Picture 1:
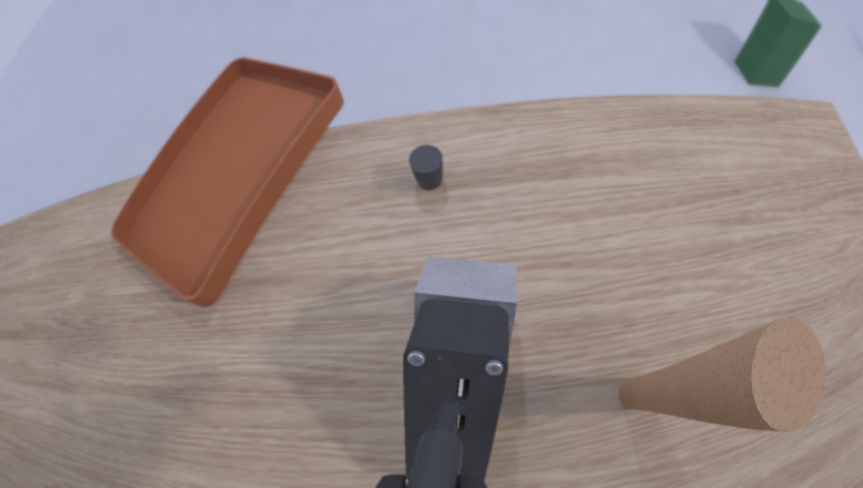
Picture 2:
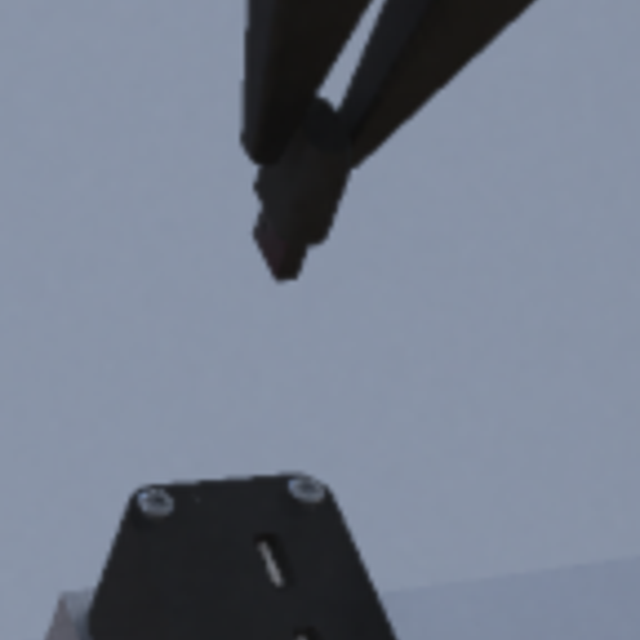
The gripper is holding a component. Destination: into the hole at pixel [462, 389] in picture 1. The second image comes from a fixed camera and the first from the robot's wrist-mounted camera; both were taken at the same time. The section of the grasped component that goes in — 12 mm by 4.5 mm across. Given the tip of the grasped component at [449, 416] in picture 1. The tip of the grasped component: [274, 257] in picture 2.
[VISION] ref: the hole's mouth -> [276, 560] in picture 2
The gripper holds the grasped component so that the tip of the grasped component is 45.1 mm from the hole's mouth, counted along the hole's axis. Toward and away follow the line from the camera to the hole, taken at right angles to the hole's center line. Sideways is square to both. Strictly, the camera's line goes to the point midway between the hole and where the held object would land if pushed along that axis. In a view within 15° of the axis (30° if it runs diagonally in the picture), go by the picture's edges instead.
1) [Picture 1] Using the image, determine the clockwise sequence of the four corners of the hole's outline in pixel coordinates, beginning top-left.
[457, 377], [470, 379], [467, 400], [455, 399]
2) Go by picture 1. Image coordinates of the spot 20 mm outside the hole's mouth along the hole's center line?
[456, 426]
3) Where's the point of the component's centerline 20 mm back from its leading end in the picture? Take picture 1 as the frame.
[435, 477]
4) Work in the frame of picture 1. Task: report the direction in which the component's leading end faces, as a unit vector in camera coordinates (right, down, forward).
[0.20, -0.41, 0.89]
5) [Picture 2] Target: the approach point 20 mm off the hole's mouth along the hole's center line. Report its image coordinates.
[305, 491]
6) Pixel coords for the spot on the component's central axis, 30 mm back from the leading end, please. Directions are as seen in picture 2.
[315, 138]
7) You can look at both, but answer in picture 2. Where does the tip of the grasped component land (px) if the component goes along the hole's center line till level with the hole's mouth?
[211, 420]
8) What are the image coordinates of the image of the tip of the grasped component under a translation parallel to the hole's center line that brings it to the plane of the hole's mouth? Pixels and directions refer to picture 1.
[466, 321]
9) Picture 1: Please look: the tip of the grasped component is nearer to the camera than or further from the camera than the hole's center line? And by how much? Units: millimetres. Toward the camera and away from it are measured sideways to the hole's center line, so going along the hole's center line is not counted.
nearer, 33.8 mm
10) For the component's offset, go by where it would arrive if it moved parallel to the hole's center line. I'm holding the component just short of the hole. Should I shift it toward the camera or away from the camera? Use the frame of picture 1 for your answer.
I should shift it away from the camera.
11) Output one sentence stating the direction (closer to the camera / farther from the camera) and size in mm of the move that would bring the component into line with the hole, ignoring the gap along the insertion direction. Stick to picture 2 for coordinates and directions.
Move it 27.1 mm closer to the camera.
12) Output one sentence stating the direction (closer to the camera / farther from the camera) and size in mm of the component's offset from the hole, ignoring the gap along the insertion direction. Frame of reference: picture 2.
The component is 27.1 mm farther from the camera.
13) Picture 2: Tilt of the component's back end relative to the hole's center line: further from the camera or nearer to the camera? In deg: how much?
nearer, 1°
